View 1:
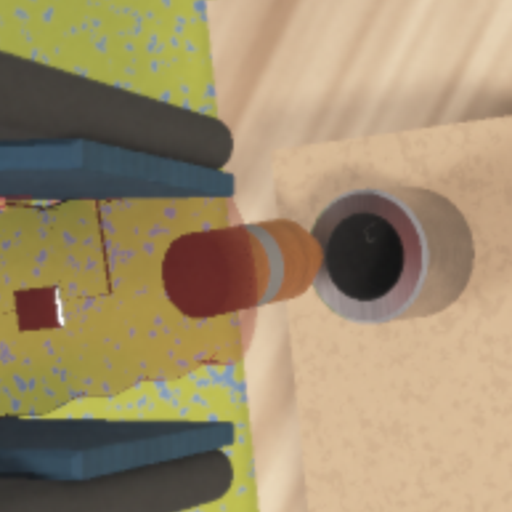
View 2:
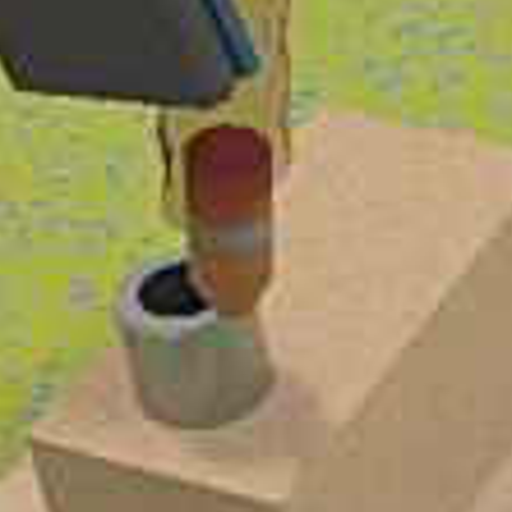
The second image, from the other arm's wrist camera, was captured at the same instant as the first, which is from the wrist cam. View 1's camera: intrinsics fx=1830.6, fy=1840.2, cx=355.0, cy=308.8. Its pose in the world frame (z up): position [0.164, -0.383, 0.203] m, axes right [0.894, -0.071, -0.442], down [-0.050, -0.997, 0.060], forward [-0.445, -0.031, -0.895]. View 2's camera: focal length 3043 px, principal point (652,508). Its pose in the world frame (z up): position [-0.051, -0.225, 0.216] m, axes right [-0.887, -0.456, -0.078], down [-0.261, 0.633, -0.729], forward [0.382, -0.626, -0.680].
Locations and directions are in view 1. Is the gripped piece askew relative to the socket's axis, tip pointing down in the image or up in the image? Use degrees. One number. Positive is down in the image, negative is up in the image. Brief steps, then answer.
Tip at (306,254)
30 mm back along its center line: (88,297)
If it were straight, that would be at (124,267)
The difference has a component of 26.9 px down in the image
At about 12.96 px/mm, that's 26.9 / 12.96 = 2.1 mm
Its rear end leans asin(2.1 / 30) = 4° that way, so its tip points up in the image
=> -4

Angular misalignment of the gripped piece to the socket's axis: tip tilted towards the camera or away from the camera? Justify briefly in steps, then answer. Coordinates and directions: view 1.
If it were straight, the gripped piece would be seen about 28° from end-on
It's seen about 35° from end-on
Its rear end leans 35 - 28 = 7° away from the camera, so its tip points towards the camera
=> Towards

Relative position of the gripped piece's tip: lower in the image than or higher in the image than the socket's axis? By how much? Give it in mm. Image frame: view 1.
Higher, 0.6 mm

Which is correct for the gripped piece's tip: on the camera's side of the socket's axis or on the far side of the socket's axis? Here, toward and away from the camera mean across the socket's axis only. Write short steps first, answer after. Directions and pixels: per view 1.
View 1: tip at (306,254), socket at (364,256)
View 2: tip at (232,304), socket at (182,289)
Let g be the gap along the axis, d the offset away from view 1's camera, and s the offset downward in view 1
s ≈ -0.6 mm
In view 1 it looks 5.3 mm out along the axis: 0.44 g + 0.9 d = 5.3
In view 2 it looks -2.2 mm out along the axis: 0.8 g - 0.4 d + 0.45 s = -2.2
Solving: g = 0.4 mm, d = 5.7 mm
=> Far side
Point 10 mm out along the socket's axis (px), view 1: (313,260)
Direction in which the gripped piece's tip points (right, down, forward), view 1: [0.54, -0.13, 0.83]
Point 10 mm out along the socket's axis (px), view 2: (161,198)
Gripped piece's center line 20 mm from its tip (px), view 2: (226,115)
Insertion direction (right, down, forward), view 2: [0.08, 0.73, 0.68]
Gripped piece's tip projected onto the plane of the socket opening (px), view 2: (233,308)
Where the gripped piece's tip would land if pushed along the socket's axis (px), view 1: (308,254)
